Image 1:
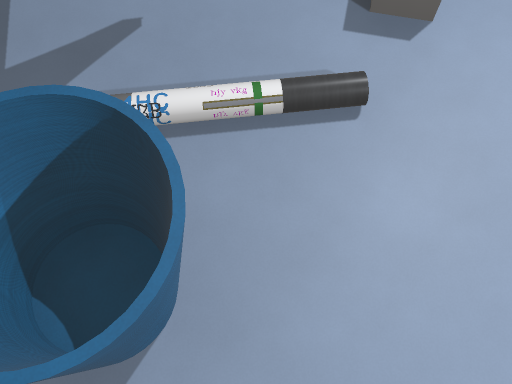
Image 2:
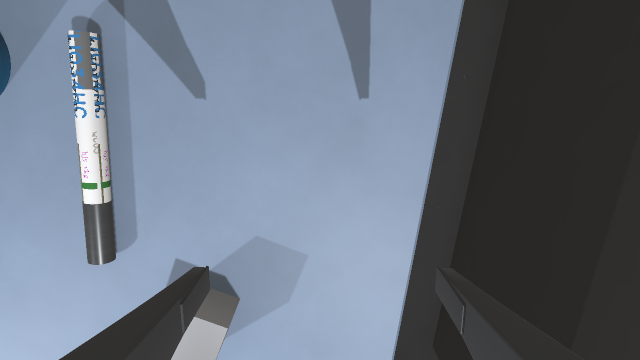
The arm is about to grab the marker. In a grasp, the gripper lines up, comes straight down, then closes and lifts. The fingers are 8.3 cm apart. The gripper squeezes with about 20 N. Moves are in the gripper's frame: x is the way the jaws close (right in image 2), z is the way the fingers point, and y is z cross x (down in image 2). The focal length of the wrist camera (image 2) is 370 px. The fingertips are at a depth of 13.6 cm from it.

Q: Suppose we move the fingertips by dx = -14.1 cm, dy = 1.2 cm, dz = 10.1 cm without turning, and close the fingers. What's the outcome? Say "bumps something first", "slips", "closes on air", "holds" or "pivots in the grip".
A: holds

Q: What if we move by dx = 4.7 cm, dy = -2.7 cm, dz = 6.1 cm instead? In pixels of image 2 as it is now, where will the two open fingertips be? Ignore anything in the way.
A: (334, 174) and (496, 174)

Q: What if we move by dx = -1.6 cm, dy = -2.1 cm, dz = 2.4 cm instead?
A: (185, 204) and (382, 205)
